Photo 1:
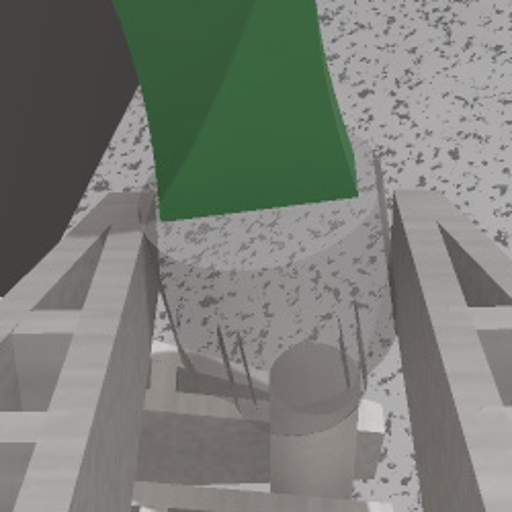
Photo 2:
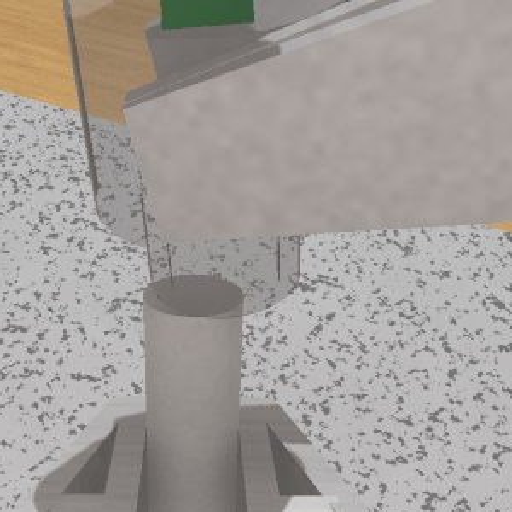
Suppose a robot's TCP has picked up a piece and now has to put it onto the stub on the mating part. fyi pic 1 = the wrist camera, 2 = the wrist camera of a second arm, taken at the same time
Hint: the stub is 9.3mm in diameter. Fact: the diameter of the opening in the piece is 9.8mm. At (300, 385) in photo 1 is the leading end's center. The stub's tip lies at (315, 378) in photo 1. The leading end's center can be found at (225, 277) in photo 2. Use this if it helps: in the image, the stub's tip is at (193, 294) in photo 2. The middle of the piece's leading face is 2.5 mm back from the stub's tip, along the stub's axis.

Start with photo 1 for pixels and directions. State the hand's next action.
Swing the piece's tail end 9° to the right and 4° toward the viewer, pivoting on its leading end. Shift the piece 1 mm to the right and 3 mm away from the viewer. Then push it straight on.

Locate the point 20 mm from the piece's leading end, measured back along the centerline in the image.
(267, 229)

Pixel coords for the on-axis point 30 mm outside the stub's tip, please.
(321, 151)

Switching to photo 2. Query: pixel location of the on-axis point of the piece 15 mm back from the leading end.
(214, 115)

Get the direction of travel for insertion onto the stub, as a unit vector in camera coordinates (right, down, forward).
[0.00, 0.84, 0.55]

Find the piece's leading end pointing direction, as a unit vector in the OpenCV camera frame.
[0.08, 0.74, 0.66]

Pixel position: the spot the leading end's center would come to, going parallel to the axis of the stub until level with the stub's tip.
(224, 302)

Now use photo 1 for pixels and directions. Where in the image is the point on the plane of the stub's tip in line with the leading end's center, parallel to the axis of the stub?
(300, 400)

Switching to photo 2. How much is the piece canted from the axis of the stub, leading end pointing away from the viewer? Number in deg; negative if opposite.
9

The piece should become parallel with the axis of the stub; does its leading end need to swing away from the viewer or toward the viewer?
Toward
